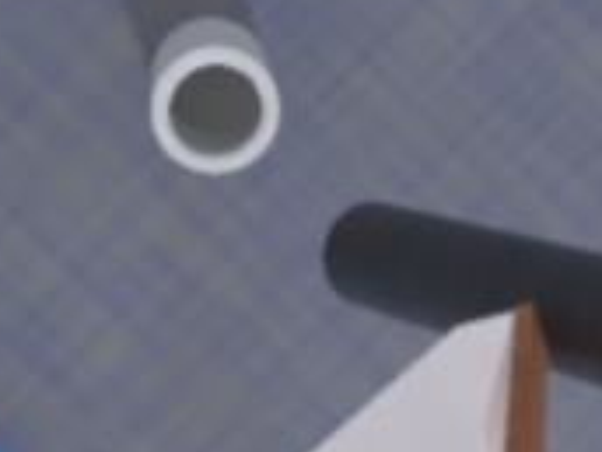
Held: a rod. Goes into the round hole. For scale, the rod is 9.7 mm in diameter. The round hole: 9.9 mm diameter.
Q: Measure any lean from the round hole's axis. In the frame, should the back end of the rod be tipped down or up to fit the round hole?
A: down

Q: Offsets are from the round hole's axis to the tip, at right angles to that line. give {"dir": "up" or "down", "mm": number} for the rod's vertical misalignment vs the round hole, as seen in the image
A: {"dir": "down", "mm": 7}

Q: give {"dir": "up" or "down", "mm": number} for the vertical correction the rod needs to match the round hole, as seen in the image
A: {"dir": "up", "mm": 7}

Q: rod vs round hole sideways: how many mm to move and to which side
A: 13 mm, left

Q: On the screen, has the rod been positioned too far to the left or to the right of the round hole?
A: It has been positioned too far to the right.

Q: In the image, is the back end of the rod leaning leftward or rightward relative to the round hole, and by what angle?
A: Rightward, 19°
